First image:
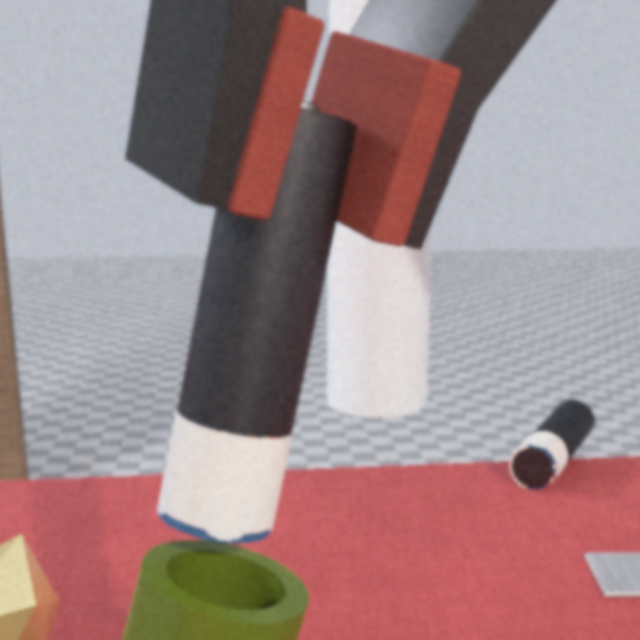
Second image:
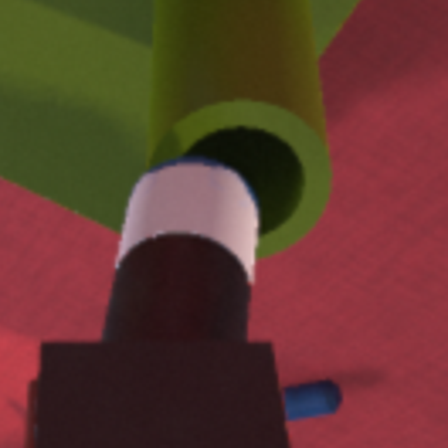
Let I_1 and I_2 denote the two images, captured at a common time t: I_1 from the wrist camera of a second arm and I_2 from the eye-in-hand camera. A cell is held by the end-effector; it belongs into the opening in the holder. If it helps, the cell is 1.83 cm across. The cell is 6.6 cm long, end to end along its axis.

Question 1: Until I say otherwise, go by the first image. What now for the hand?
Swing the cell's tail end 3 deg right and 4 deg towards the camera, pivoting on its tip. Shift the cell 4 mm right and 5 mm towards the camera. Then guide it straight in.
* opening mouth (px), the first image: (226,578)
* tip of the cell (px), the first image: (214,523)
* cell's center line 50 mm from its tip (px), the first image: (277,210)
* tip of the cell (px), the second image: (193,212)
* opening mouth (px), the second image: (238,185)
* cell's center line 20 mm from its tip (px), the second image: (179,303)
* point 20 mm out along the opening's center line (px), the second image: (241,271)
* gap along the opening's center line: 6 mm
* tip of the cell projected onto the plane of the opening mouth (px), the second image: (193,186)
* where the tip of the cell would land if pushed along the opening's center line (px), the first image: (205,559)

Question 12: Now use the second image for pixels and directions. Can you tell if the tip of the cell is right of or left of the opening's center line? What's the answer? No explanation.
left

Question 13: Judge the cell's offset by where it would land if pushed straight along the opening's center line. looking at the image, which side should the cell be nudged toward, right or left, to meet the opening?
right
